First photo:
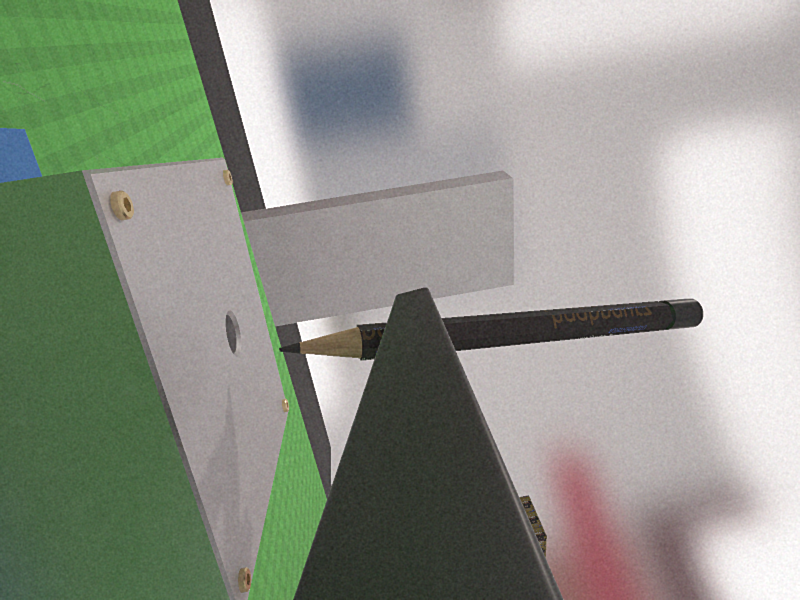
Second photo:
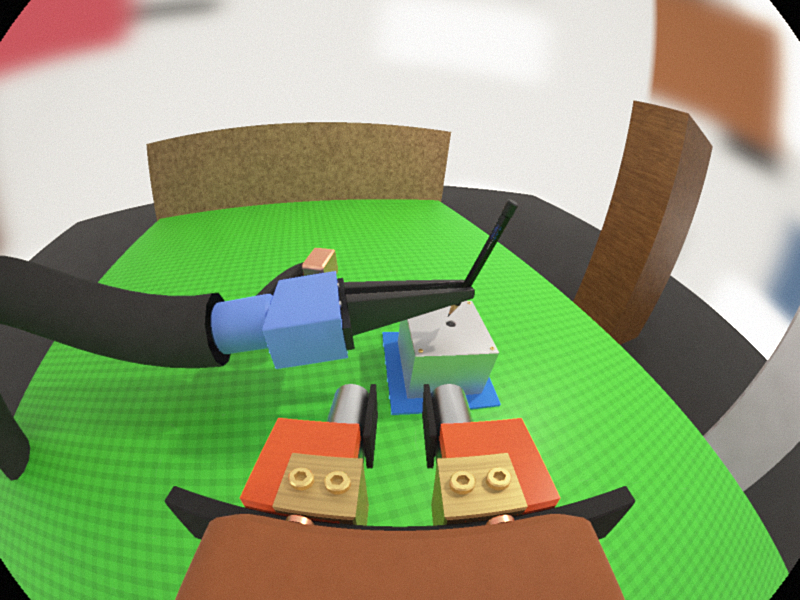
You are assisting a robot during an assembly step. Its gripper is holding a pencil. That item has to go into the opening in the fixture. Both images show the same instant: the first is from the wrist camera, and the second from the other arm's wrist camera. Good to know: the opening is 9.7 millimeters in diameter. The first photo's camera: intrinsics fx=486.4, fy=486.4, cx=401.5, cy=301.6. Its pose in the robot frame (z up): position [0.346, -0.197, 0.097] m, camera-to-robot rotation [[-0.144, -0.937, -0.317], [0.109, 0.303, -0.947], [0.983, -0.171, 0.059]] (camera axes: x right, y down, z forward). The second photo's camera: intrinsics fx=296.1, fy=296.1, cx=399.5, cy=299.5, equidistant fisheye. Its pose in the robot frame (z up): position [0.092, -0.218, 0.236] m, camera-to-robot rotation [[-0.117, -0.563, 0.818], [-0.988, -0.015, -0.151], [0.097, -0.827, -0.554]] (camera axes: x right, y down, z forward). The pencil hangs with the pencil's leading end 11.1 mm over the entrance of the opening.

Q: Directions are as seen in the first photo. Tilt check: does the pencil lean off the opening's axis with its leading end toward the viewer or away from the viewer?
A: toward
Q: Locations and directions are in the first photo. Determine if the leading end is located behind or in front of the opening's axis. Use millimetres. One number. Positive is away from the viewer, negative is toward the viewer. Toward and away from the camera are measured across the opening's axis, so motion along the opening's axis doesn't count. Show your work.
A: The first photo: leading end at (279, 349), opening at (233, 333)
The second photo: leading end at (447, 316), opening at (450, 323)
Let g be the gap along the axis, d the offset away from the first photo's camera, and s the offset downward in the first photo
s ≈ 5.7 mm
In the first photo it looks 9.3 mm out along the axis: 0.96 g + 0.28 d - 0.01 s = 9.3
In the second photo it looks -4.2 mm across the axis (right is positive): 1.0 d + 0.06 s = -4.2
Solving: g = 11.1 mm, d = -4.5 mm
So: -4.5
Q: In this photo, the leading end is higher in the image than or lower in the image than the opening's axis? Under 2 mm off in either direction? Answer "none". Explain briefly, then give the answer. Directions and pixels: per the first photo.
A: Leading end at (279, 349), opening at (233, 333)
Gap along the axis ≈ 11.1 mm
Pushed straight in, it lands at (232, 358)
Its miss has a component of 23.9 px toward the bottom of the picture
Scale that way ≈ 4.2 px/mm
Offset = 23.9 / 4.2 = 5.7 mm
So: lower
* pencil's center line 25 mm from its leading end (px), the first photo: (382, 340)
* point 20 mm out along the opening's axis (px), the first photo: (315, 319)
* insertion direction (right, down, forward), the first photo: [-0.98, 0.17, -0.06]
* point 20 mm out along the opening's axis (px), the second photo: (455, 306)
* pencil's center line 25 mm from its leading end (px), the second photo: (459, 298)
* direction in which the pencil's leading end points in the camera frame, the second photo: [-0.30, 0.70, 0.65]
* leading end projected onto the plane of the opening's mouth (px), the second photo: (445, 325)
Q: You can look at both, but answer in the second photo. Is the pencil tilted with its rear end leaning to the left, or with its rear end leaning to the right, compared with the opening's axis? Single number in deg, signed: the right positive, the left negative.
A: 14
